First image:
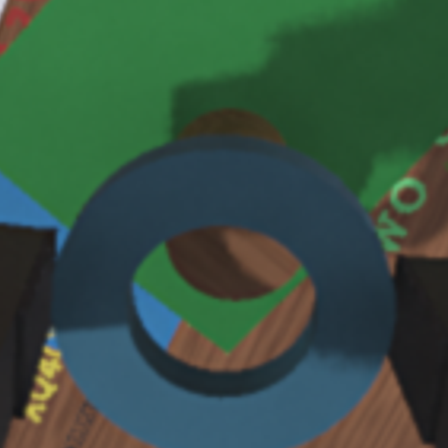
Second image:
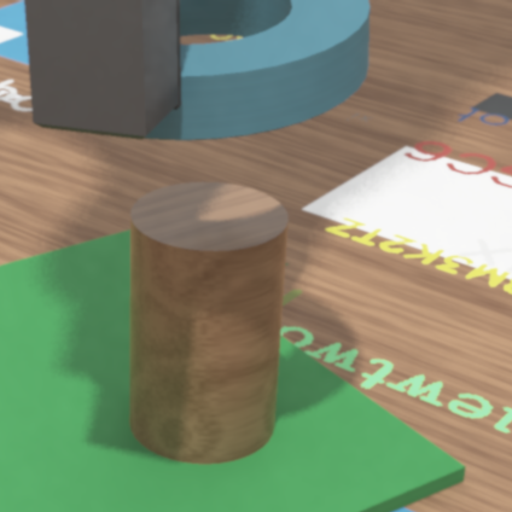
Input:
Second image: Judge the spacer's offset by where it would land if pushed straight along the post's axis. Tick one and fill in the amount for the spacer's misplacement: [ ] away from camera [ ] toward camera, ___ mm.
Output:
Toward camera, 2.6 mm
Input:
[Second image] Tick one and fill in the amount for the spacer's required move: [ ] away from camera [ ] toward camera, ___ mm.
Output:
Away from camera, 2.6 mm
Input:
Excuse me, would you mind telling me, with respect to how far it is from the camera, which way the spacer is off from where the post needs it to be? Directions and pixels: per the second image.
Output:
Too near the camera
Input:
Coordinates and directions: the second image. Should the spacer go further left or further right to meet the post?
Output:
right
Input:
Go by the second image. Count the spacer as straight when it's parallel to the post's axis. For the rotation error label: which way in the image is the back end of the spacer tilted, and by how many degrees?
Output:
Left, 4°
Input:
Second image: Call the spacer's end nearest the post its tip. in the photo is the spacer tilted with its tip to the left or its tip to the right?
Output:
right
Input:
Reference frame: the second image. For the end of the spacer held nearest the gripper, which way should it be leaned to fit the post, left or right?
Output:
right
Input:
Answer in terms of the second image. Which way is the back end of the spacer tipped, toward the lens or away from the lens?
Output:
Toward the lens
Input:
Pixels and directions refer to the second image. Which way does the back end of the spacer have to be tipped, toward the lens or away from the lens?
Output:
Away from the lens
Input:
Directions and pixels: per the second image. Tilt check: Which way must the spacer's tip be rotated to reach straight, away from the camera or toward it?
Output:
The tip must be rotated 3° toward the camera.
